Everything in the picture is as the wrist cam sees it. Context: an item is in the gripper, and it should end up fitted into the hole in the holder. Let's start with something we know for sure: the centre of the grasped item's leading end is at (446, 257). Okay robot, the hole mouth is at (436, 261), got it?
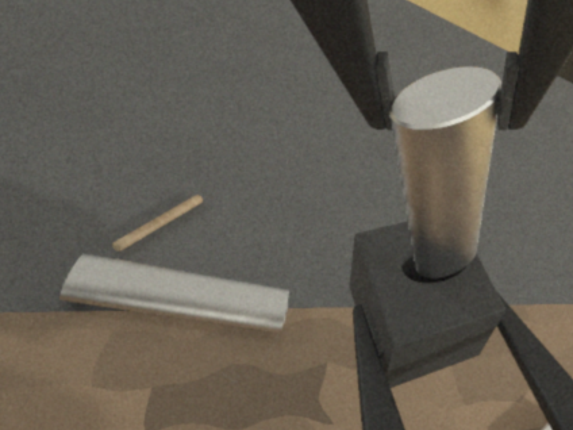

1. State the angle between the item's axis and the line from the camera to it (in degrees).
19°
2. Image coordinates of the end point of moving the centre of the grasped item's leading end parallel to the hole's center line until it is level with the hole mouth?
(444, 264)
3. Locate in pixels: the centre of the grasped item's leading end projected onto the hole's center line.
(438, 254)
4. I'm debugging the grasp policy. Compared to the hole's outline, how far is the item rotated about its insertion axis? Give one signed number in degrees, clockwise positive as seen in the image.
-2°
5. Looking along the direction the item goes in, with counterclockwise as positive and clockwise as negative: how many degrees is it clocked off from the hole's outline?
2°
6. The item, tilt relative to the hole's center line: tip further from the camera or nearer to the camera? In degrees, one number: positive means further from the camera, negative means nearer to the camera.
16
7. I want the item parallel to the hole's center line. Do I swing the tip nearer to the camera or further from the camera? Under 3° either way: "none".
nearer
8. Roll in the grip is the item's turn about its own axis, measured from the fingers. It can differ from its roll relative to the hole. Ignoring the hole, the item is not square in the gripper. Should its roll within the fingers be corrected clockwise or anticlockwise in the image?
Clockwise
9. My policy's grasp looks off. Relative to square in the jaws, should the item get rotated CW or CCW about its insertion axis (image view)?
CW
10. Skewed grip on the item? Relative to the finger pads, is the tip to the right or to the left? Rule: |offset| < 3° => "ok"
ok
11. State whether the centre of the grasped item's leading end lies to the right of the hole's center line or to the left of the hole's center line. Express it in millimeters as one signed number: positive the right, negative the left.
3
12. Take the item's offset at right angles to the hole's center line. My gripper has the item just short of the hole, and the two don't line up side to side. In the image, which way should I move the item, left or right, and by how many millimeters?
Left, 3 mm
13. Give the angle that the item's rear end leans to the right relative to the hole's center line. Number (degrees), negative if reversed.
-7
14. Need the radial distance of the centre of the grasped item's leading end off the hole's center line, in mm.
3 mm
